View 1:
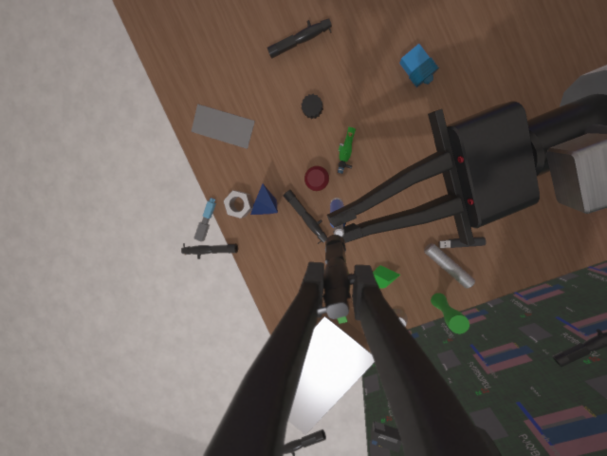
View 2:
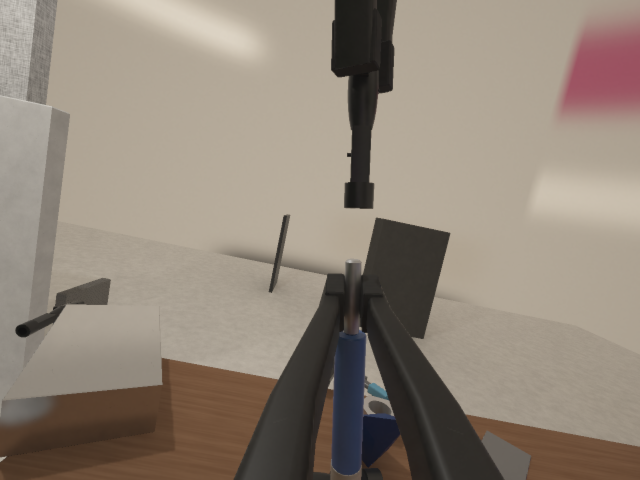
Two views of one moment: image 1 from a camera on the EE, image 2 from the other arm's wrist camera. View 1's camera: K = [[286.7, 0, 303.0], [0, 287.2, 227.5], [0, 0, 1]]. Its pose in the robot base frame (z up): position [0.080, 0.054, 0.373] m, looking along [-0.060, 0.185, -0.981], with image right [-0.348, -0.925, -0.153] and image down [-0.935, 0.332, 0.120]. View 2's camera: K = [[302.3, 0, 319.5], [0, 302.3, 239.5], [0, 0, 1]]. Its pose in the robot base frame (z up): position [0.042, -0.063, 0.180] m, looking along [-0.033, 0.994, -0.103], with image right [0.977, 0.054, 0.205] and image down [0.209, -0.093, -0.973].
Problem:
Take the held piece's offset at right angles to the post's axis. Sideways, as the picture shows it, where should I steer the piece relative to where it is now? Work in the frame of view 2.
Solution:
Further left
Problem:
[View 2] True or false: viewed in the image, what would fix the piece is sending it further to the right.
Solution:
False
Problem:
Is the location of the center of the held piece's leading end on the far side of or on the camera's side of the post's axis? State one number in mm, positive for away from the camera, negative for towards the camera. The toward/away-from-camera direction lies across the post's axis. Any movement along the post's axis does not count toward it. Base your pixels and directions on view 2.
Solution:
3
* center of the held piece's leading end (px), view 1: [335, 243]
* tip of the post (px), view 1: [339, 233]
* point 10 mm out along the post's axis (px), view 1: [339, 238]
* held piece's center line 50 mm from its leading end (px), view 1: [336, 277]
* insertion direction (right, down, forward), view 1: [0.09, -0.29, 0.95]
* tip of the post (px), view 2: [353, 259]
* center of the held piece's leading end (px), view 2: [358, 208]
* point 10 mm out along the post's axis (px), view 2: [354, 237]
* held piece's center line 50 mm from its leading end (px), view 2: [362, 92]
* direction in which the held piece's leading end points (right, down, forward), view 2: [-0.03, 1.00, 0.09]
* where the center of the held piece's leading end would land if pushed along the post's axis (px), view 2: [356, 258]
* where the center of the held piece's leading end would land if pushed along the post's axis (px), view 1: [334, 233]
